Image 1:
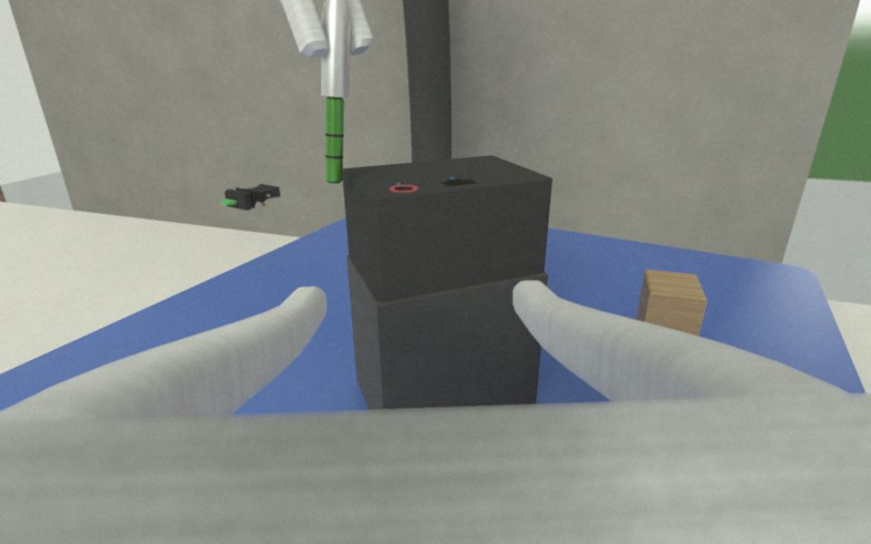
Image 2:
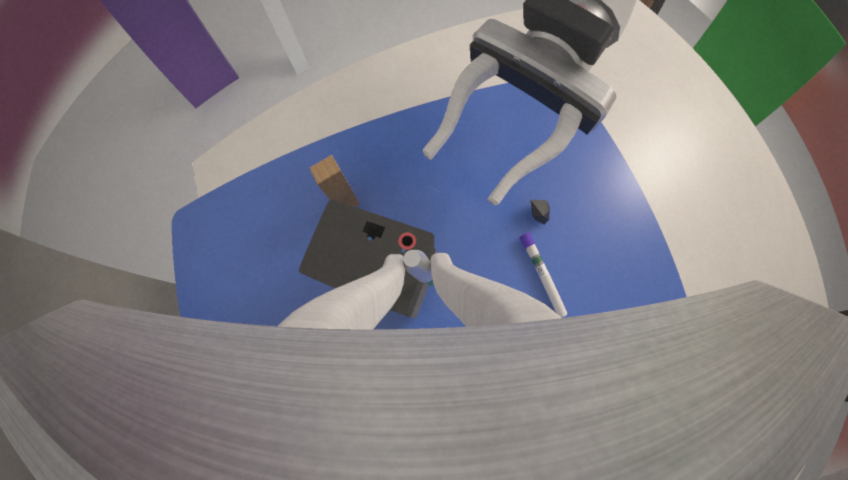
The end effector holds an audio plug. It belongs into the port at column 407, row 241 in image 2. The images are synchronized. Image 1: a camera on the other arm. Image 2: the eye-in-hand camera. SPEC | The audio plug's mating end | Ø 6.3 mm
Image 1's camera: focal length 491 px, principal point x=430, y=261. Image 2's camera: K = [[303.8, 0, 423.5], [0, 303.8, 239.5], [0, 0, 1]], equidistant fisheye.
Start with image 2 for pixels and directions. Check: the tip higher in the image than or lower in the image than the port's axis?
Lower

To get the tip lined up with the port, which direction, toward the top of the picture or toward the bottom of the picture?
Up

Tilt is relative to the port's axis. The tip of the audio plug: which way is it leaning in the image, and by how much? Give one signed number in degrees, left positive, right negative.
-6.6°

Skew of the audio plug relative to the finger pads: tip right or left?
Right
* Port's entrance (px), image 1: x=403, y=188
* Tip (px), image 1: x=333, y=182
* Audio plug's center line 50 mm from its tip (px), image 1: x=335, y=33
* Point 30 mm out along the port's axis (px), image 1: x=401, y=99
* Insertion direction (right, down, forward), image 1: [0.01, 0.92, 0.40]
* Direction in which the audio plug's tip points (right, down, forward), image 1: [-0.08, 0.94, 0.32]
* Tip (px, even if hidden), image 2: x=432, y=280
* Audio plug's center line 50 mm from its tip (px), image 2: x=417, y=264
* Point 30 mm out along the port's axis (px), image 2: x=402, y=224
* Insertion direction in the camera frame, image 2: [0.03, 0.26, 0.96]
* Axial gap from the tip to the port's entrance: 0 mm
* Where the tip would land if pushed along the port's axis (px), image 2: x=432, y=280
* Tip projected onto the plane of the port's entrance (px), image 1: x=333, y=183

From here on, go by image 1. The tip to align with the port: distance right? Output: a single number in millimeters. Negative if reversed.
25

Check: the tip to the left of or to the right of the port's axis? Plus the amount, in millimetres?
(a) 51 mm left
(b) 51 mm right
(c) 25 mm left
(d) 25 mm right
c

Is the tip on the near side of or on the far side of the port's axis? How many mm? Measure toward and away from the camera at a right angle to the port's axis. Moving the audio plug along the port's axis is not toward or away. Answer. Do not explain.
Far side, 11 mm

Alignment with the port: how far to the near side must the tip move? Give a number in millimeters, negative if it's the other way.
11
